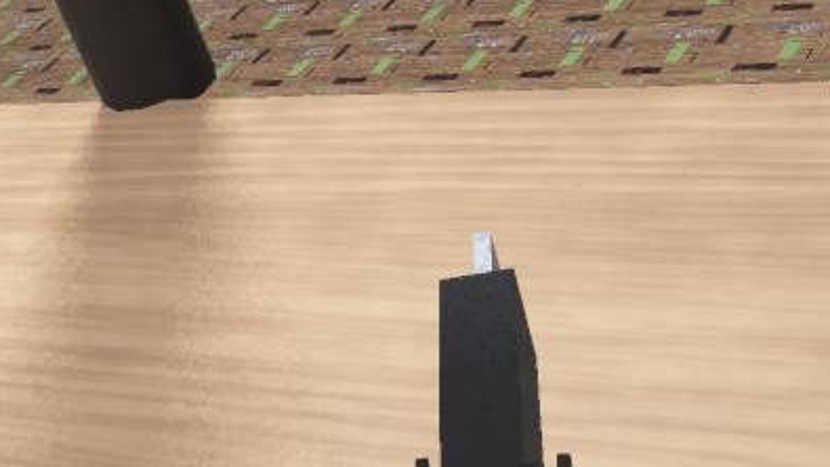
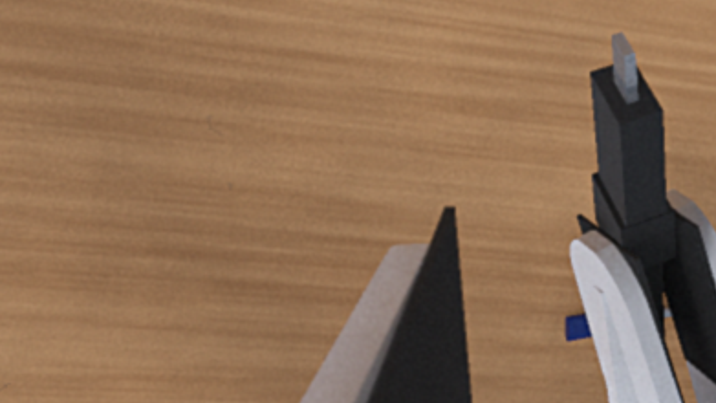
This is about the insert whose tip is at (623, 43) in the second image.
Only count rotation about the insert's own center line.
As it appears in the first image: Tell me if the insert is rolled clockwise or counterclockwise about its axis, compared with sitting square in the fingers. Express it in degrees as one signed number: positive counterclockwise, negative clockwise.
10
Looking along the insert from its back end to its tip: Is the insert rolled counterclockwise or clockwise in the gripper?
Counterclockwise
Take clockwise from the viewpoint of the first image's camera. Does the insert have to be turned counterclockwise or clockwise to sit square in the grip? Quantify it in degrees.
Clockwise, 10°
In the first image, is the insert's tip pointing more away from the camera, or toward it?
Away
